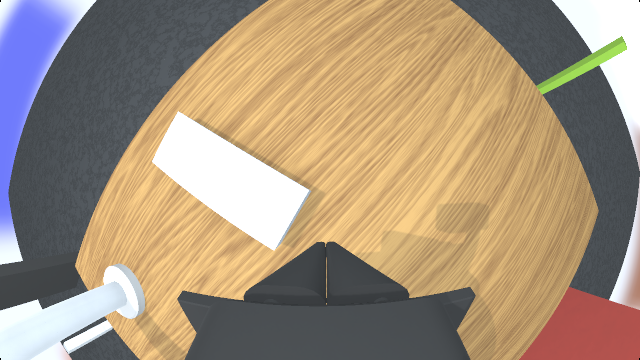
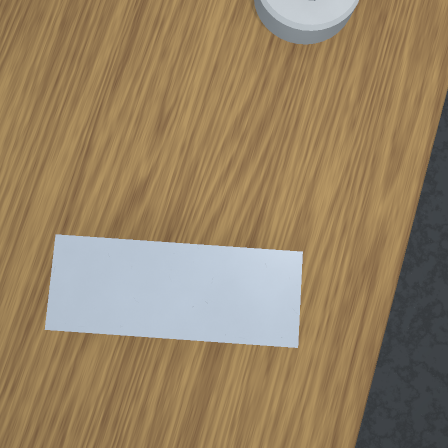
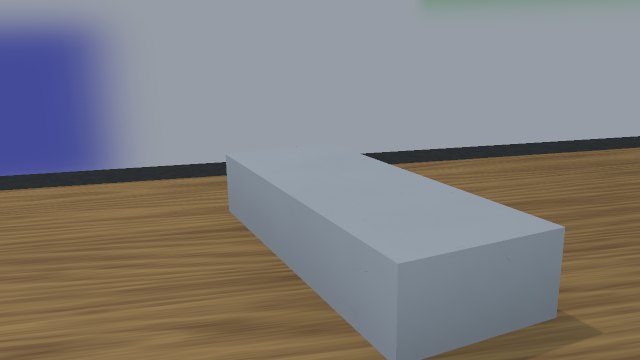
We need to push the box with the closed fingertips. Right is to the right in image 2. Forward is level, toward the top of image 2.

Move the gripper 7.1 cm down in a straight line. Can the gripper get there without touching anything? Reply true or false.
true
